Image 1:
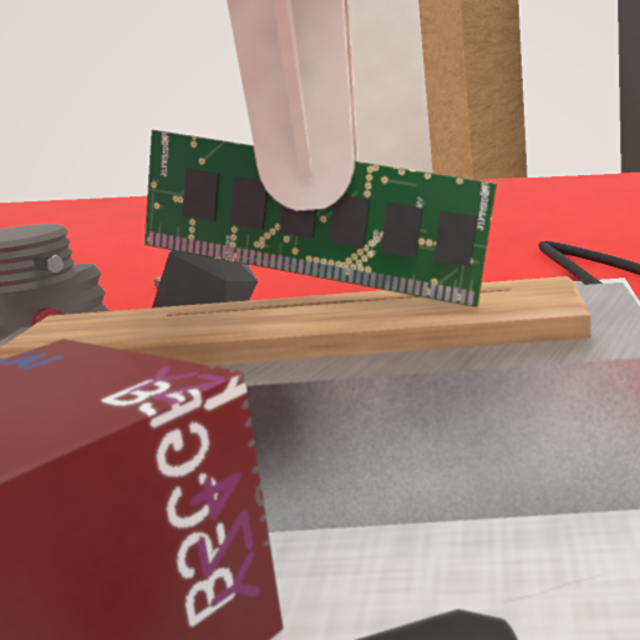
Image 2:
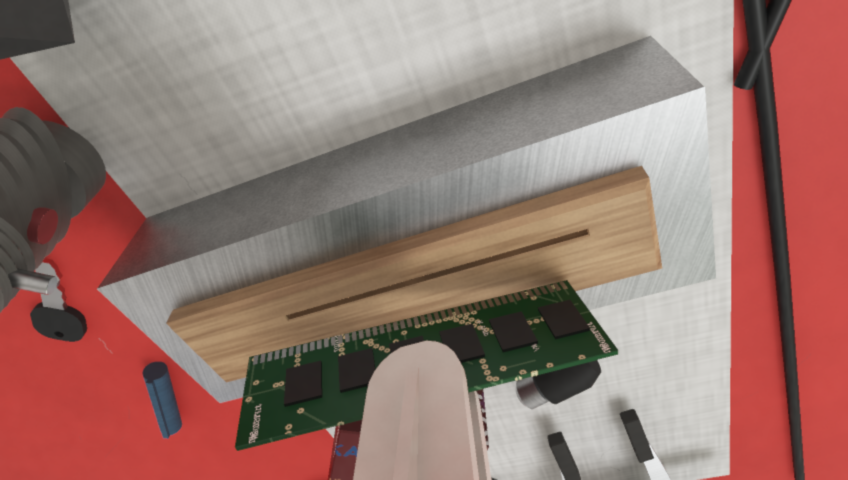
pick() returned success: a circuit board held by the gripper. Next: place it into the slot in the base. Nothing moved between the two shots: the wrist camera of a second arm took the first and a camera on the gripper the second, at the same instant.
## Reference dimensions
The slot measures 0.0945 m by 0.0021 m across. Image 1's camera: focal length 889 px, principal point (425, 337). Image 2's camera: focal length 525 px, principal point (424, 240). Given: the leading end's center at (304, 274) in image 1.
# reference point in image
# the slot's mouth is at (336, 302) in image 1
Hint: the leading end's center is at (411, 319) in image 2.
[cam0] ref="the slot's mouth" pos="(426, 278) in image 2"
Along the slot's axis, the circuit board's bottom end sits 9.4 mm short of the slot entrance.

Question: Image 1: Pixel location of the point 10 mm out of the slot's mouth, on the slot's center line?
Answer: (331, 266)
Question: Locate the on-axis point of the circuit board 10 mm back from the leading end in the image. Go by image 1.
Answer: (308, 237)
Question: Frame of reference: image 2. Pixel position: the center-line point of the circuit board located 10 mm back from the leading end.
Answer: (417, 341)
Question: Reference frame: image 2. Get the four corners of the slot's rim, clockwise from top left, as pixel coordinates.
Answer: (290, 314), (580, 231), (581, 237), (294, 319)
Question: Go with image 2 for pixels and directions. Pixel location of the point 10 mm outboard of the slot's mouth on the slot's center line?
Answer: (427, 302)
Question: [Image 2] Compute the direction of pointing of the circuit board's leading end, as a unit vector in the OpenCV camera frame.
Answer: [-0.17, -0.49, 0.85]
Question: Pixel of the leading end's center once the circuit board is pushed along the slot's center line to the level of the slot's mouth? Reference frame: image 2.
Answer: (412, 296)
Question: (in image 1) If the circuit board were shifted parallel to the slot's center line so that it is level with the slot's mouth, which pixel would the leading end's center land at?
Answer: (309, 309)
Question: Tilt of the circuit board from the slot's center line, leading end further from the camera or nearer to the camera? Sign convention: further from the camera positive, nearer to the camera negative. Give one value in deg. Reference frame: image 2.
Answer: +9
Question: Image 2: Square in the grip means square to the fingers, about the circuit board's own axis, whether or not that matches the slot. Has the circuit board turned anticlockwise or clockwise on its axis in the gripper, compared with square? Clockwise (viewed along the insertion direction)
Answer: Clockwise
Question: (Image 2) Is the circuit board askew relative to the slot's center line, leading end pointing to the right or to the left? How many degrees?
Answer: 10° left
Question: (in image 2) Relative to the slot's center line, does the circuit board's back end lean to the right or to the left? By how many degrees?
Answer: 10° right
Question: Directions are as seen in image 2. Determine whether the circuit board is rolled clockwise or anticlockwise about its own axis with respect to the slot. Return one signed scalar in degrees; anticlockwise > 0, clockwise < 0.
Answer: -13
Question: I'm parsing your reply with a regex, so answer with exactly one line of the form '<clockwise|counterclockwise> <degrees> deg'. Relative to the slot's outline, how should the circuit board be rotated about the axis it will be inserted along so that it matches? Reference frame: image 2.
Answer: counterclockwise 13 deg
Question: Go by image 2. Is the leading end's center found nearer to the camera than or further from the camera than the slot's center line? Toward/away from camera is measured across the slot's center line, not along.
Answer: Further
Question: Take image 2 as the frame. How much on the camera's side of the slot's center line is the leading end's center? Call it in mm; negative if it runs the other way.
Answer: -7
